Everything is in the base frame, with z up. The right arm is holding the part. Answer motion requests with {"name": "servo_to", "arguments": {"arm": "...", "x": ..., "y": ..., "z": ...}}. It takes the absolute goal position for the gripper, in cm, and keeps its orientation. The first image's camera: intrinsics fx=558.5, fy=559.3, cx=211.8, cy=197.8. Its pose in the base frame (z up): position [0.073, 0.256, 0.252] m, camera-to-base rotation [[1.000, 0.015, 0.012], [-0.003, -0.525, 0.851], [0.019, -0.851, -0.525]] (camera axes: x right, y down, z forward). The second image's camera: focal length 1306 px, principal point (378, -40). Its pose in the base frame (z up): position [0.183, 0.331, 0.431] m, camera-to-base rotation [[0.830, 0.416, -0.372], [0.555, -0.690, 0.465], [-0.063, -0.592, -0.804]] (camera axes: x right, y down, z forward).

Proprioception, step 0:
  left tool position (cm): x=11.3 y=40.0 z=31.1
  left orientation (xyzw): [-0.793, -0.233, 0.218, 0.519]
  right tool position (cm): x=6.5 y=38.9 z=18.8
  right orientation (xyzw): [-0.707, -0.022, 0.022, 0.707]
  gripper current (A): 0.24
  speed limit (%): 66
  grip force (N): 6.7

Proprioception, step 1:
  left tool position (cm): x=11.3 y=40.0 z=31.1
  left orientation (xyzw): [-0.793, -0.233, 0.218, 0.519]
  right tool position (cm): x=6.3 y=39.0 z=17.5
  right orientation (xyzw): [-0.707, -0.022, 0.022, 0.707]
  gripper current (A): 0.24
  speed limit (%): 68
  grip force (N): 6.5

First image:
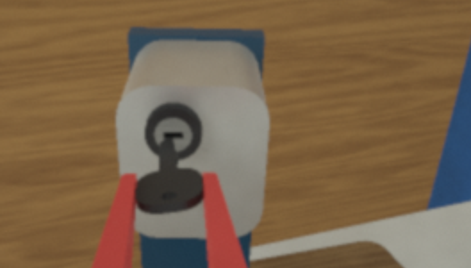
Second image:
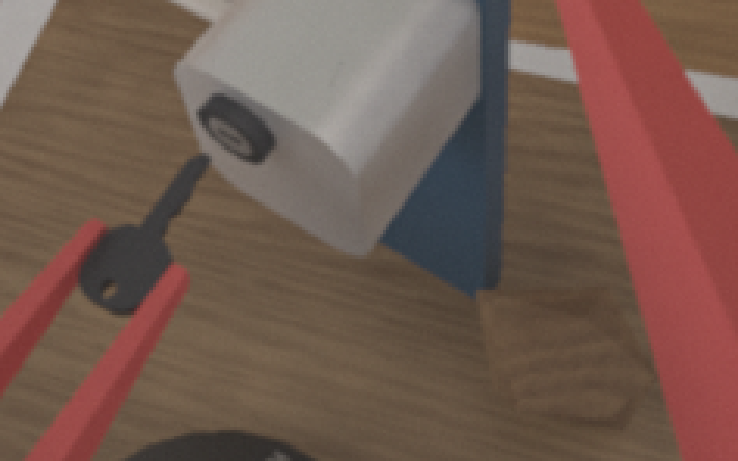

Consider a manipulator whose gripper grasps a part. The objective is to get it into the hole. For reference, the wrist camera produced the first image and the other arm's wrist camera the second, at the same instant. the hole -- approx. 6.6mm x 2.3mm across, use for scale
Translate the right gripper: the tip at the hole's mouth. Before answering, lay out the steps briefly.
Now at x=6.3 y=39.0 z=17.5
Move by x=0.1 y=0.7 z=-0.2
x: 6.3 + 0.1 = 6.4
y: 39.0 + 0.7 = 39.7
z: 17.5 - 0.2 = 17.3
So: {"name": "servo_to", "arguments": {"arm": "right", "x": 6.4, "y": 39.7, "z": 17.3}}
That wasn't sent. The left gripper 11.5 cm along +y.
{"name": "servo_to", "arguments": {"arm": "left", "x": 11.3, "y": 51.5, "z": 31.1}}
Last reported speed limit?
68%
